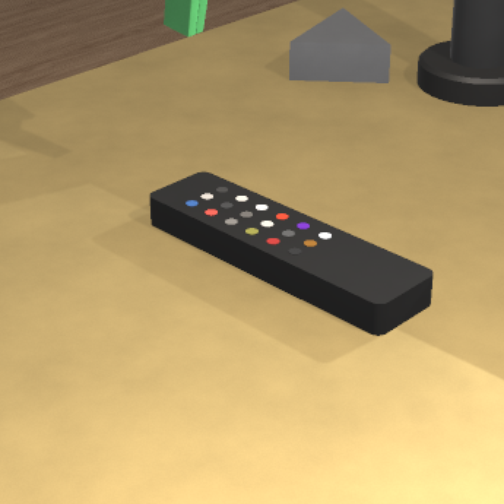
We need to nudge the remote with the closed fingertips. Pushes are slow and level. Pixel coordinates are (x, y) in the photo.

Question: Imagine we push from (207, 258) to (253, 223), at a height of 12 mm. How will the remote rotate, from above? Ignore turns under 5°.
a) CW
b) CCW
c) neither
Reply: a
